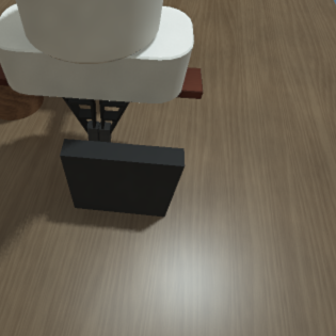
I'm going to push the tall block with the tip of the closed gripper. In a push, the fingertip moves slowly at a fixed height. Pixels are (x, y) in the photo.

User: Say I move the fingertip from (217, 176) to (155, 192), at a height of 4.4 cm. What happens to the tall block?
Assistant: It slides, and turns clockwise by about 10° (seen from above).
